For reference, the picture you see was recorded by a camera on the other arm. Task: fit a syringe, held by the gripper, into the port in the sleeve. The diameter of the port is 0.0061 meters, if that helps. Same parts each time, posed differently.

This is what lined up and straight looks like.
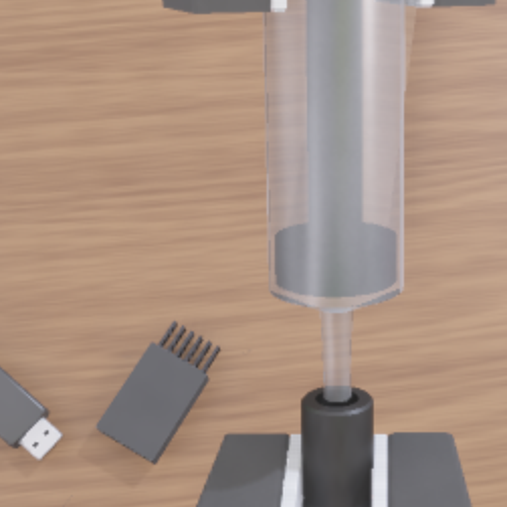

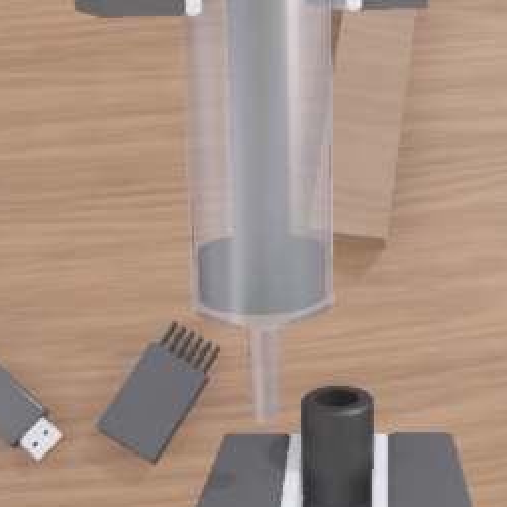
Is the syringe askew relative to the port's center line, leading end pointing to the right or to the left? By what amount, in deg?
0°
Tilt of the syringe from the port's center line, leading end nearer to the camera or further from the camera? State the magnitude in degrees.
0°
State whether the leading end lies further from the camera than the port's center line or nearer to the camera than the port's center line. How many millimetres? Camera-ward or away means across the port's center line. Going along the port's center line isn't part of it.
6 mm nearer
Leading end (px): [265, 418]
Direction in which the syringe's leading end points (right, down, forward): [0.00, 0.98, 0.21]

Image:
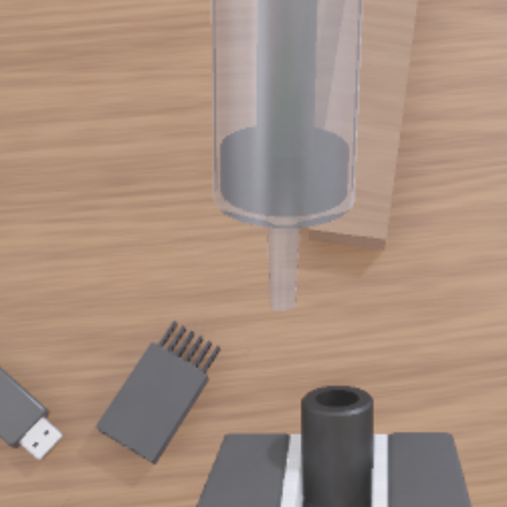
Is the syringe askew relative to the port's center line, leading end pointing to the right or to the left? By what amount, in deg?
2° left
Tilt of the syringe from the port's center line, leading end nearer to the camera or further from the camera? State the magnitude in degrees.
12° further
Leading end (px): [282, 304]
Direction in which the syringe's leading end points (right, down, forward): [-0.05, 0.92, 0.40]

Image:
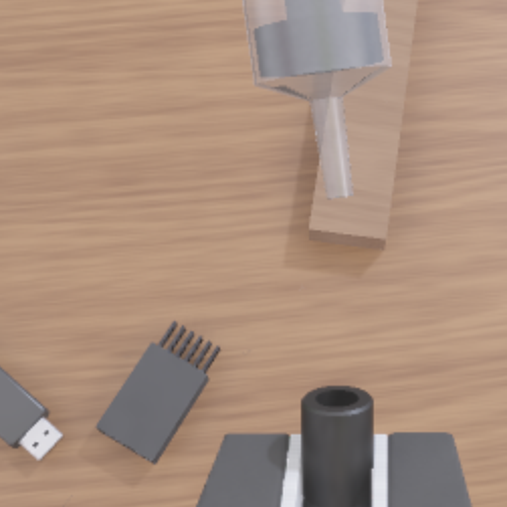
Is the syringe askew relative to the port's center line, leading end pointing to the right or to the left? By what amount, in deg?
7° right
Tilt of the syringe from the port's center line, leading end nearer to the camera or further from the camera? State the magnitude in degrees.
11° nearer
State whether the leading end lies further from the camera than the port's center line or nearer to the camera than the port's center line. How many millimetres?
1 mm nearer
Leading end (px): [339, 197]
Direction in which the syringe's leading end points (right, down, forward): [0.14, 0.99, 0.02]

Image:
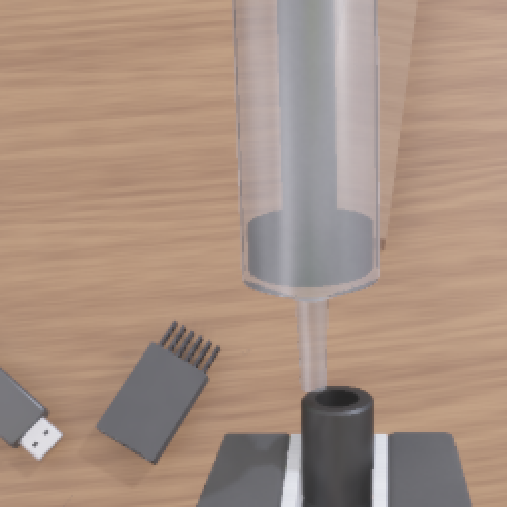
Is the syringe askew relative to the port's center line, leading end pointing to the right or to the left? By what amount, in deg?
0°
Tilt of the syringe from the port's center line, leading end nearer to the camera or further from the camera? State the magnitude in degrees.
1° further
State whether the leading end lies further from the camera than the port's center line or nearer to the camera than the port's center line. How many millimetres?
2 mm nearer
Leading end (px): [313, 386]
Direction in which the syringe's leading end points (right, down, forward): [0.00, 0.97, 0.23]

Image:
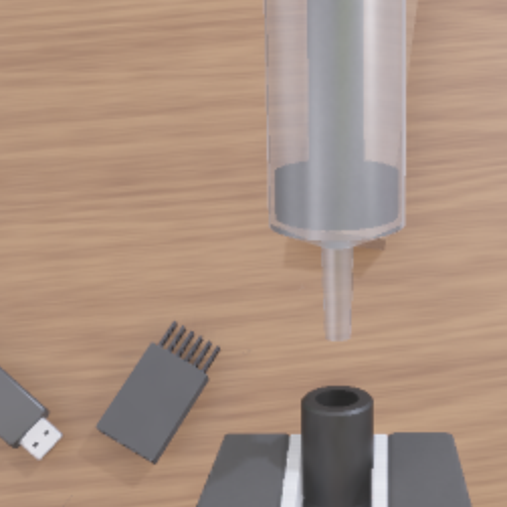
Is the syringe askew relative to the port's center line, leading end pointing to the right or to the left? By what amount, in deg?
0°
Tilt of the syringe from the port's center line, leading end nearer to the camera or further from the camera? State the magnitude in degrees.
0°
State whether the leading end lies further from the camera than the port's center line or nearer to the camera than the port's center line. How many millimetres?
0 mm
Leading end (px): [337, 336]
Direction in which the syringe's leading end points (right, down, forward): [0.00, 0.98, 0.21]

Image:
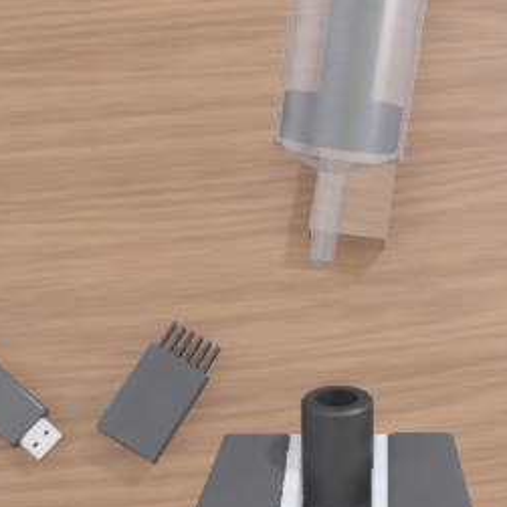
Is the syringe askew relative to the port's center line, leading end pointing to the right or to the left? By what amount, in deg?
9° left
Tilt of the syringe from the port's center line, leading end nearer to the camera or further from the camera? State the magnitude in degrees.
3° nearer
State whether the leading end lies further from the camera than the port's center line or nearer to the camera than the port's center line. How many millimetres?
6 mm further
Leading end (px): [320, 262]
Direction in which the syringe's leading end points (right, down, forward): [-0.15, 0.98, 0.14]
